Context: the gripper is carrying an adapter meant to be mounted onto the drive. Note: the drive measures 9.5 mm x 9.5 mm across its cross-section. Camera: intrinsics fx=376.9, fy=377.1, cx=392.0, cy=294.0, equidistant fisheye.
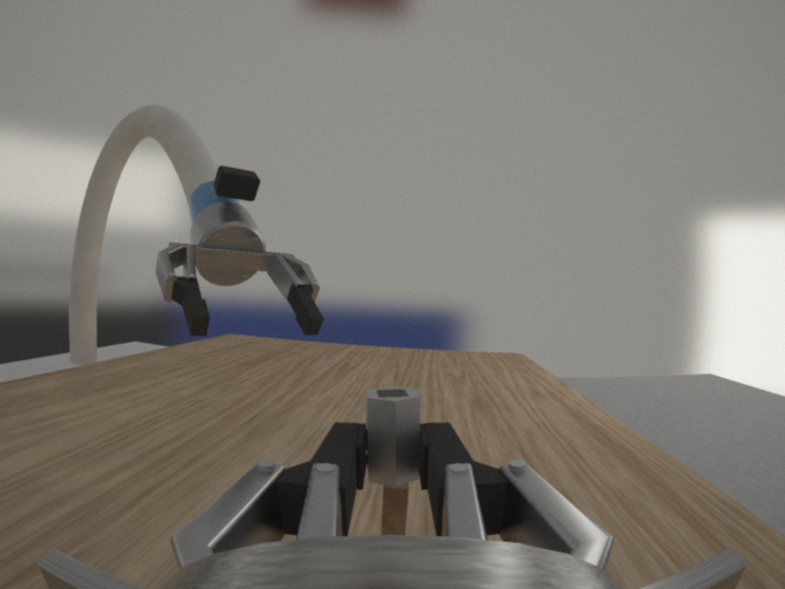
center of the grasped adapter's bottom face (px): (392, 474)
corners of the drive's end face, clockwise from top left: (383, 476), (408, 477), (409, 488), (383, 487)
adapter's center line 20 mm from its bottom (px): (392, 423)
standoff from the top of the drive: 8 mm
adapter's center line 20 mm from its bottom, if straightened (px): (395, 423)
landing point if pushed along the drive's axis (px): (391, 492)
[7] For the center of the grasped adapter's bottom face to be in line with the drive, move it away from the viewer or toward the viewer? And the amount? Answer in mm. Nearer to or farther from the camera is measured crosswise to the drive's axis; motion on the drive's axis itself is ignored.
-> 8 mm away
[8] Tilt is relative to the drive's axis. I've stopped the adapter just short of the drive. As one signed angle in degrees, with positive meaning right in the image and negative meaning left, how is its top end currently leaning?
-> -3°
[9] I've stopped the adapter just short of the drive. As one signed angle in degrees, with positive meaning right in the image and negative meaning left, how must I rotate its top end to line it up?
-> 3°
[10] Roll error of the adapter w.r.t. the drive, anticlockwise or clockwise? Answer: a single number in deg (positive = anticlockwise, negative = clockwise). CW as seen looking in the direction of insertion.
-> 7
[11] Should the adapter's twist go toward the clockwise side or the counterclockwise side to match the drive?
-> clockwise
